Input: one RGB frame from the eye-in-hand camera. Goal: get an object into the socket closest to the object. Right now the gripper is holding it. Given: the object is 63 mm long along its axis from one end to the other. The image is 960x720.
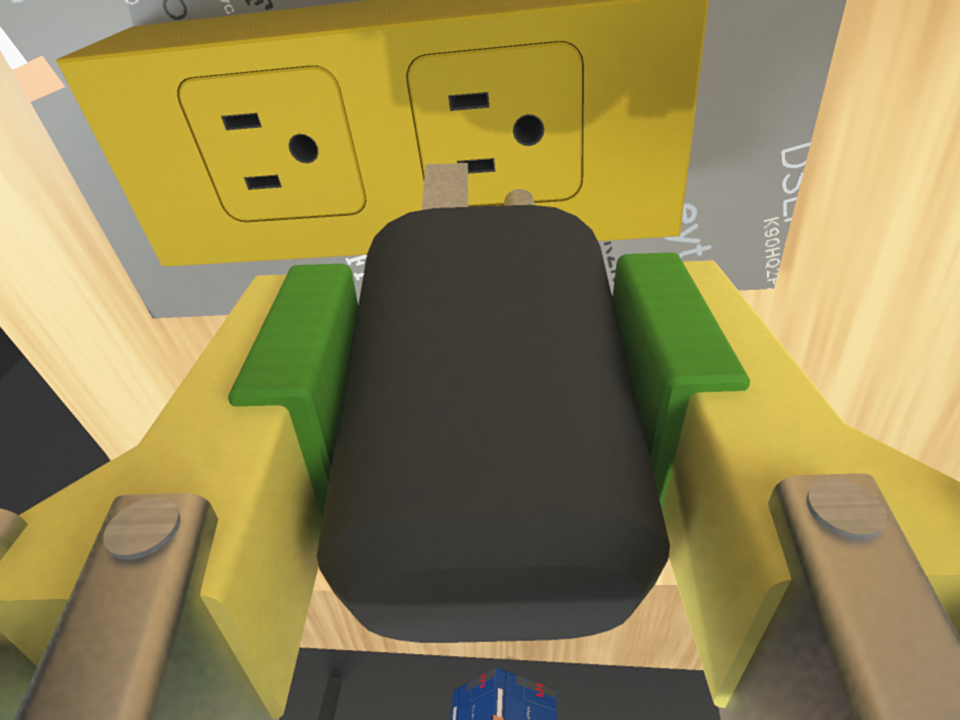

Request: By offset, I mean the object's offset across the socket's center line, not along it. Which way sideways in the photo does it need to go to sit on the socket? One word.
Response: right
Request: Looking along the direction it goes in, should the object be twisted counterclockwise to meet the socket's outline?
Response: Yes.
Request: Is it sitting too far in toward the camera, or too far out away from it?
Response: Too far out away from it
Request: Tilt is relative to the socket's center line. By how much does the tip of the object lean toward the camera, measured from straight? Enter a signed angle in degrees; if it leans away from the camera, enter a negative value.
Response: 9°
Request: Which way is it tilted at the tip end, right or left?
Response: left
